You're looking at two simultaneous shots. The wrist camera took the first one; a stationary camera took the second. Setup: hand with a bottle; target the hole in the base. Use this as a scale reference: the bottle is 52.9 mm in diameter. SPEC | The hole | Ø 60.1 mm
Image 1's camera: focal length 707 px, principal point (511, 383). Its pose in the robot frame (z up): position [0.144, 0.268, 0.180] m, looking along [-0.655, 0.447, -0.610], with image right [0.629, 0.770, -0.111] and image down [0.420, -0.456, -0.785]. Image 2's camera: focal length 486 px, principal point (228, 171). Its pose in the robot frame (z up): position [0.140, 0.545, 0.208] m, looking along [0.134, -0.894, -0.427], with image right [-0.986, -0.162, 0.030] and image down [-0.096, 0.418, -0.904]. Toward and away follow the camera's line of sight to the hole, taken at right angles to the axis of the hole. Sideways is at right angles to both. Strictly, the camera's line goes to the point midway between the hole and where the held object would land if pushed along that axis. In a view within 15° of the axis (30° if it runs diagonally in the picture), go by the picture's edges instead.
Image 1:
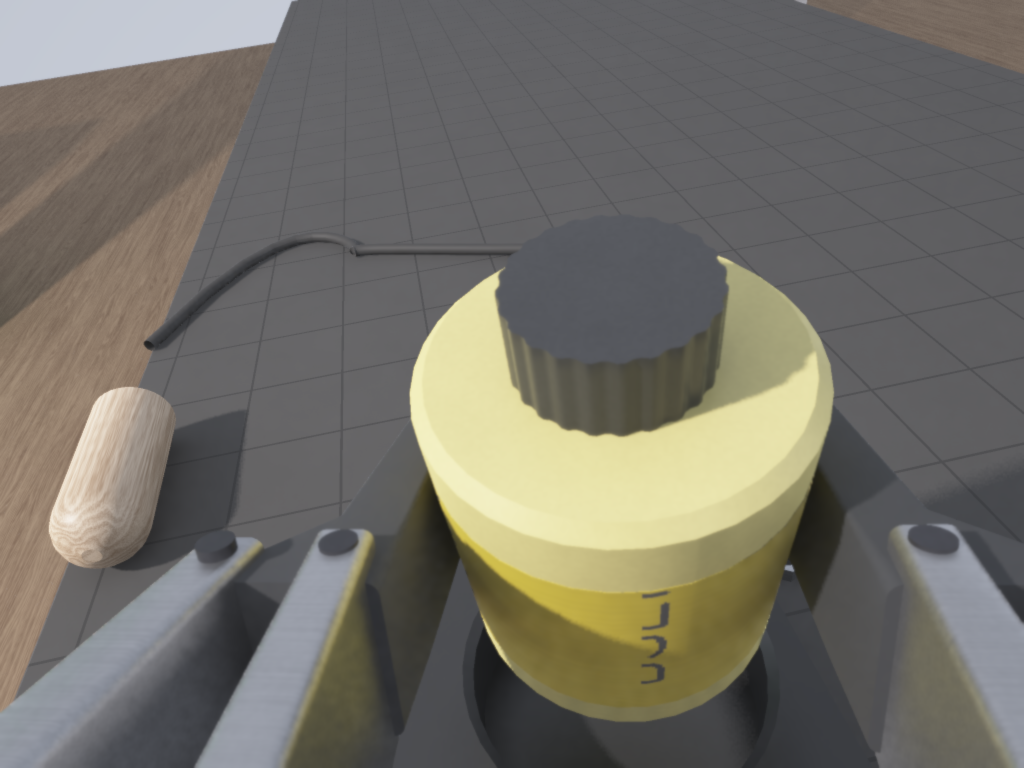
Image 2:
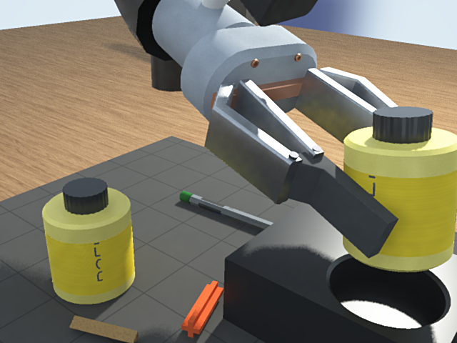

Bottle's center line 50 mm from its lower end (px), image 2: (400, 153)
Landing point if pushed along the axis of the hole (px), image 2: (387, 287)
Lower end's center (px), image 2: (395, 247)
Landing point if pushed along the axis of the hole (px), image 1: (621, 650)
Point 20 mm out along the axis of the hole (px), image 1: (613, 598)
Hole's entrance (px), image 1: (615, 656)
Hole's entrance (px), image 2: (386, 285)
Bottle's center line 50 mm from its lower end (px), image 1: (613, 398)
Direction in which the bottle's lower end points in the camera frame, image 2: [0.06, 0.95, 0.30]
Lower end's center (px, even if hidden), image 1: (619, 575)
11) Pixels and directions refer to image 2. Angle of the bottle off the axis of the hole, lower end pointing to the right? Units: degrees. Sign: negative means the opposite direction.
8
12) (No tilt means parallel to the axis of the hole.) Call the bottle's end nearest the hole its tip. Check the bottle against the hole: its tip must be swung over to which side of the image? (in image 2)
Left
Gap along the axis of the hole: 0.025 m
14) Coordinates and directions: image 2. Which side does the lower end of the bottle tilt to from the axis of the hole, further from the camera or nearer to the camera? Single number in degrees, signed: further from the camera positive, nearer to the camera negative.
-5
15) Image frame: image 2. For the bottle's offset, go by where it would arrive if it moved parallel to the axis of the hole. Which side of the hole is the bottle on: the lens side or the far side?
the lens side
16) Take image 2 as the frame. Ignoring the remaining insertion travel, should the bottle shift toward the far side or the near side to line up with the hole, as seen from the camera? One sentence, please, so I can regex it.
It should shift toward the far side.
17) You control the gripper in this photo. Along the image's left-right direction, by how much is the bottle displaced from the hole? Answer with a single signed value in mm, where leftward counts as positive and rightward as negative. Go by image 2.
-1 mm
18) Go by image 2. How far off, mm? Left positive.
-1 mm
